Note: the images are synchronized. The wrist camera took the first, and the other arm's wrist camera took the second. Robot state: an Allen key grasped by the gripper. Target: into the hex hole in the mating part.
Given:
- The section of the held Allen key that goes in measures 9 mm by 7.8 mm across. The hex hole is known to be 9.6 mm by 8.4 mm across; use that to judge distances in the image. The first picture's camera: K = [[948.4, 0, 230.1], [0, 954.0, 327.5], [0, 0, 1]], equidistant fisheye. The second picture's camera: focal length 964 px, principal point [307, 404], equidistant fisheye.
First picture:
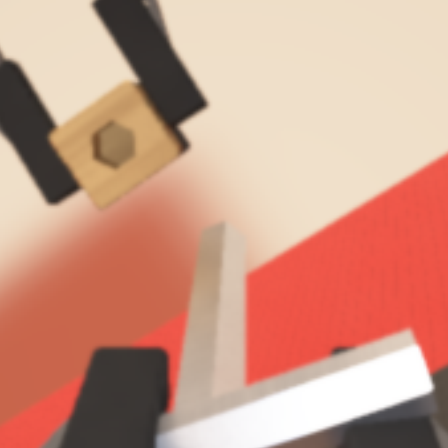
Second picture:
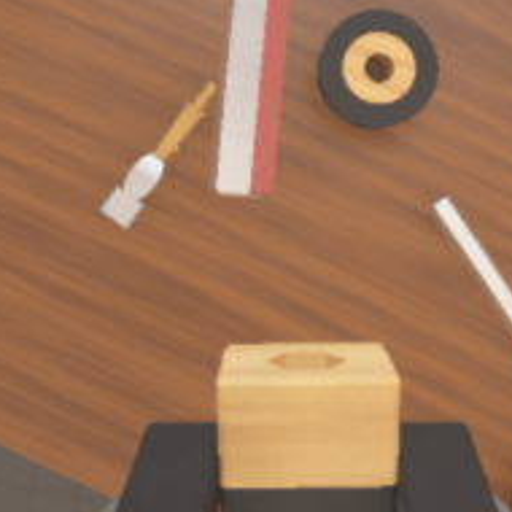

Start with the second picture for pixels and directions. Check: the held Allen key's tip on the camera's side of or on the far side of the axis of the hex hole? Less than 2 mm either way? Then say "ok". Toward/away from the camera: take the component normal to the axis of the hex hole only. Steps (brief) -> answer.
Tip at [240, 195], hex hole at [306, 360]
Gap along the axis ≈ 17.2 mm
Pushed straight in, it lands at [242, 317]
Its miss has a component of 43.3 px away from the camera
Scale that way ≈ 1.68 px/mm
Offset = 43.3 / 1.68 = 25.8 mm
=> far side
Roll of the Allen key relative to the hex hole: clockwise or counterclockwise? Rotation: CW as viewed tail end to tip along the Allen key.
clockwise
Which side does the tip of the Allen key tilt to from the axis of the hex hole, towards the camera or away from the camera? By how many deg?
8° towards
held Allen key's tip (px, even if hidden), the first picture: [221, 244]
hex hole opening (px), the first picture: [113, 145]
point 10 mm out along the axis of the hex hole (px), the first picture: [106, 147]
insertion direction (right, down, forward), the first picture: [0.02, -0.23, 0.97]
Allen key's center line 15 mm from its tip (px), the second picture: [249, 87]
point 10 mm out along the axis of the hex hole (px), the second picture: [306, 273]
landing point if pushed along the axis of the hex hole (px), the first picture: [224, 231]
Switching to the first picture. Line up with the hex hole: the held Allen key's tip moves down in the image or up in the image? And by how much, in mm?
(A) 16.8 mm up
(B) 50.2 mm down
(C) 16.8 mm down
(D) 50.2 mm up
A
